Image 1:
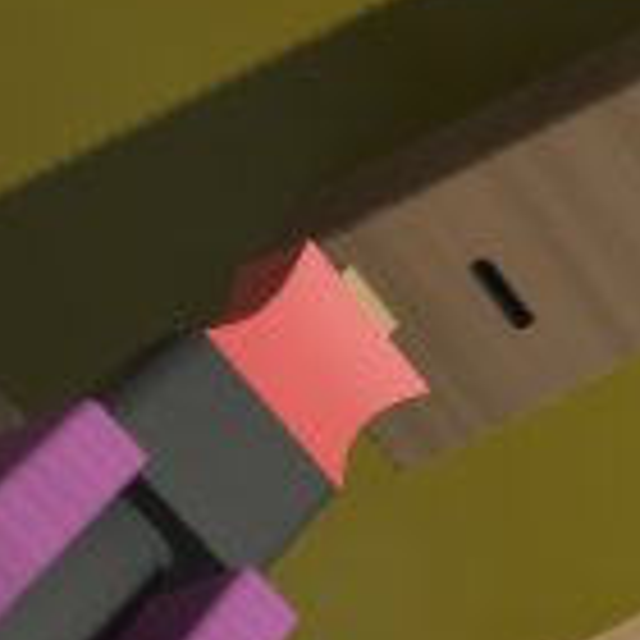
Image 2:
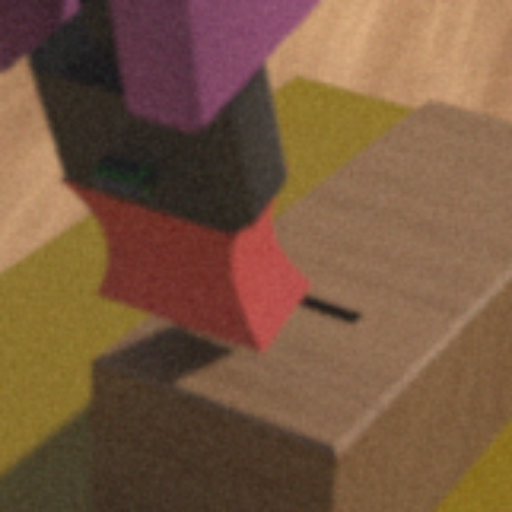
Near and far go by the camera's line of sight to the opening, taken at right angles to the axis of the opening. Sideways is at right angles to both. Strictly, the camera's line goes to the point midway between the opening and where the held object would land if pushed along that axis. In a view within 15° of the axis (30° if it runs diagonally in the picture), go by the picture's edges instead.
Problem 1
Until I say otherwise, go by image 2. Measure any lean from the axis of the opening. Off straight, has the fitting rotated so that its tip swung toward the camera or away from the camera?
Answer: Away from the camera

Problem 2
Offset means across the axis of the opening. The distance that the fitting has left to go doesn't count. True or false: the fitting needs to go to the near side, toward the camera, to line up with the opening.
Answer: False

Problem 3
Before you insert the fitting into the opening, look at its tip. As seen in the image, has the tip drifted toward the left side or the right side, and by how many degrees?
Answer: The right side, 10 degrees

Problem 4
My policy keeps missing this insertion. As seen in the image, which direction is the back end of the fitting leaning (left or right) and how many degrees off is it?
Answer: Left, 10 degrees

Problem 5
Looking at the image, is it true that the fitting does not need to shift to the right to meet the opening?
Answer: No

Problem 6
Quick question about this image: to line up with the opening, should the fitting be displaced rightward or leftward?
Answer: It should be displaced rightward.
